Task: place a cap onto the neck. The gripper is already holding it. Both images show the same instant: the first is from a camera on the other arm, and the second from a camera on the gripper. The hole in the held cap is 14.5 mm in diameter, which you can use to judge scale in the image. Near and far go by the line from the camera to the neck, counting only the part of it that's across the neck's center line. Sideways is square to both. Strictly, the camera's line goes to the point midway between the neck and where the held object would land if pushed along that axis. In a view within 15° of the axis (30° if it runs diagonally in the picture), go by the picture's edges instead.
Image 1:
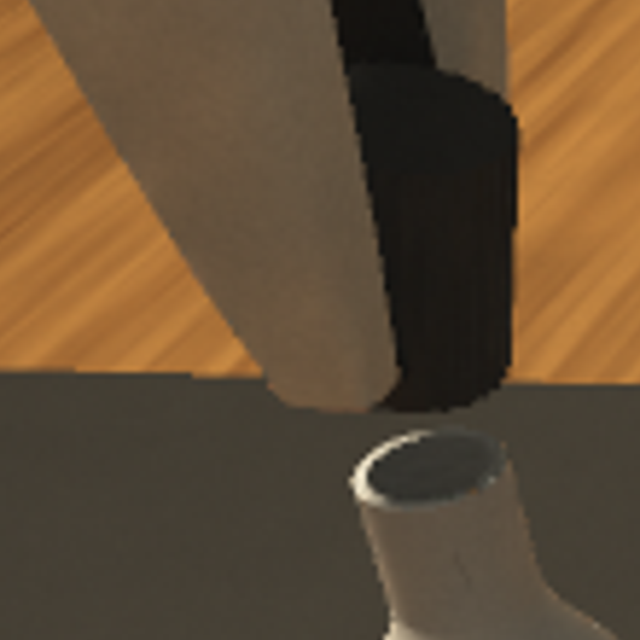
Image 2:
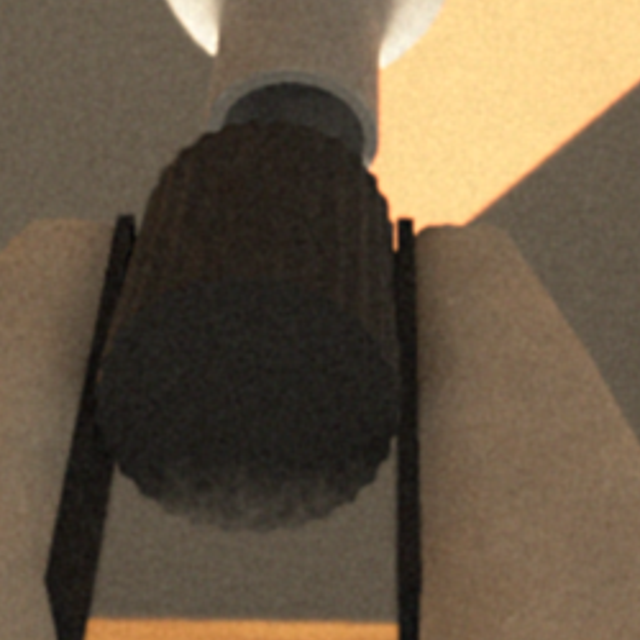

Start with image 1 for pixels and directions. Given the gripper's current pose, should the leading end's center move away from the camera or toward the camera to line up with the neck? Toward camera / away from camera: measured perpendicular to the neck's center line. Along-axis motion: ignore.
toward
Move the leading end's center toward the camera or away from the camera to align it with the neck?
toward
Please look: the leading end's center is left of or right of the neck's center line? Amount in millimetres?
right, 0.5 mm
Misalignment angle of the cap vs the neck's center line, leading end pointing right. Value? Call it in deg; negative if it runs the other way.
-13.4
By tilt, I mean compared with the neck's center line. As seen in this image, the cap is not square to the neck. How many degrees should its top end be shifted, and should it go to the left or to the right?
13.4 degrees, to the left
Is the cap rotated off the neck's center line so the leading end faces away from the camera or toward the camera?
away
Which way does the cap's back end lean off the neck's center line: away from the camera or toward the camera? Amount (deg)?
toward, 8.0°
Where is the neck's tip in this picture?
[430, 466]
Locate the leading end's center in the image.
[403, 354]
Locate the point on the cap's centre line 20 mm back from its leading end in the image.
[405, 153]
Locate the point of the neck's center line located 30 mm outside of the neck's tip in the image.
[342, 159]
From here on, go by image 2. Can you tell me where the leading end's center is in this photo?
[269, 233]
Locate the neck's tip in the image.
[292, 140]
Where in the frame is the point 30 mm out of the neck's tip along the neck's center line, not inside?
[270, 433]
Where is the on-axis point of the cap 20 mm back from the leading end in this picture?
[251, 379]
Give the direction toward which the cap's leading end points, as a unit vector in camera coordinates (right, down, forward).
[0.00, -0.41, 0.91]
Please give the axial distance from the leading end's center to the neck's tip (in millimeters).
10.9 mm
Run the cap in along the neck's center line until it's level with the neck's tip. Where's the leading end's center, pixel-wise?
[277, 140]
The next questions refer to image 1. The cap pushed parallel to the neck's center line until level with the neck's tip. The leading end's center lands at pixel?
[433, 459]
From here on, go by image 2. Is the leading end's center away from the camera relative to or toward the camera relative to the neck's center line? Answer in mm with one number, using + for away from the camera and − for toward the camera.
0.2
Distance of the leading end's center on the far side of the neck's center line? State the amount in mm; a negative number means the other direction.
0.2
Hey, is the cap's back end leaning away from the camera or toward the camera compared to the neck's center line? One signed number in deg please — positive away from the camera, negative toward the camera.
-15.5
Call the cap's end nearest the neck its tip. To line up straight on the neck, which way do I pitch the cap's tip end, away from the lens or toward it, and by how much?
Toward the lens, 15.5°
